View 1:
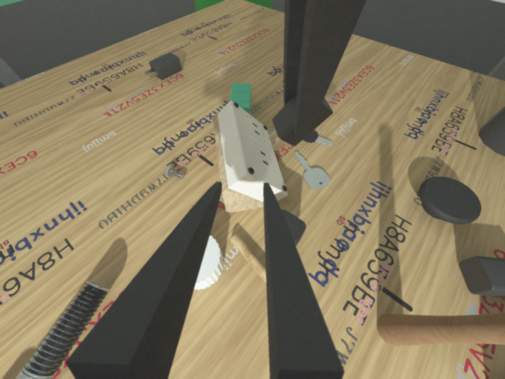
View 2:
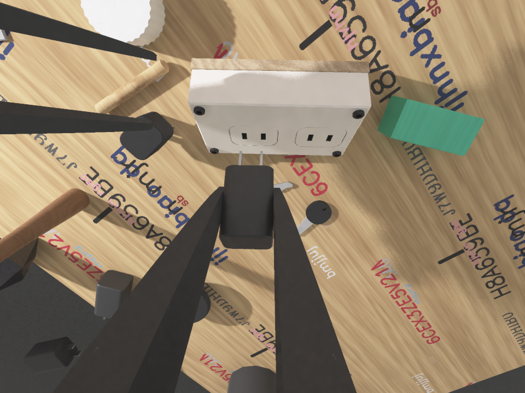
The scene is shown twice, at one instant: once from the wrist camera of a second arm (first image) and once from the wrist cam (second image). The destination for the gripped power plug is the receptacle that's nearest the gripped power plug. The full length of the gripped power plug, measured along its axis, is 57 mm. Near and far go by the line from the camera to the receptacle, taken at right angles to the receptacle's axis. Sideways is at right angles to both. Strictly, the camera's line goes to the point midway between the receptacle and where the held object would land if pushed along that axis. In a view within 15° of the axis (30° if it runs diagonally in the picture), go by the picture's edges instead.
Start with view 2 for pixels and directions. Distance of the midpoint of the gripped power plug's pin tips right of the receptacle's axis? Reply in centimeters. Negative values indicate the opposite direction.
-0.11
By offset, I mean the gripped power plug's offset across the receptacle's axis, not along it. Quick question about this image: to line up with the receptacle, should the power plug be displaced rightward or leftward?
It should be displaced rightward.
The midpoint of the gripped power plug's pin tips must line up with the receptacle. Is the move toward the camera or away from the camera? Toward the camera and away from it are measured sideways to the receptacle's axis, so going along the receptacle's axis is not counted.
Away
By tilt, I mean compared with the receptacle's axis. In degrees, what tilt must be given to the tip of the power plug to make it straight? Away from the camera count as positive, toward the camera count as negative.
-8°
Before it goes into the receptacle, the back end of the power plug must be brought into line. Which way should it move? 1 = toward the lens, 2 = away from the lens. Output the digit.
2
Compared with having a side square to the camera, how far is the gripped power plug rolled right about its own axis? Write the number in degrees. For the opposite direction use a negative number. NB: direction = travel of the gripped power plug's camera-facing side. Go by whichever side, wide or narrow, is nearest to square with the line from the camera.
-4
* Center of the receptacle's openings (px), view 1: (264, 158)
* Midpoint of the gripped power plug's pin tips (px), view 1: (271, 144)
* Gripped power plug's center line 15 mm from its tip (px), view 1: (283, 133)
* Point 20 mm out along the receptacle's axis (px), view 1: (279, 146)
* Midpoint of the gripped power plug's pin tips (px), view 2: (251, 153)
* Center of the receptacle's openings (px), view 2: (253, 136)
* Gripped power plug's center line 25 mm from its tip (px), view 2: (249, 189)
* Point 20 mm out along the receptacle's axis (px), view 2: (252, 163)
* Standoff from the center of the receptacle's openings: 1.77 cm
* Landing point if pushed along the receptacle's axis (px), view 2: (252, 128)
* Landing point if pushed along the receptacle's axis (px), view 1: (258, 154)
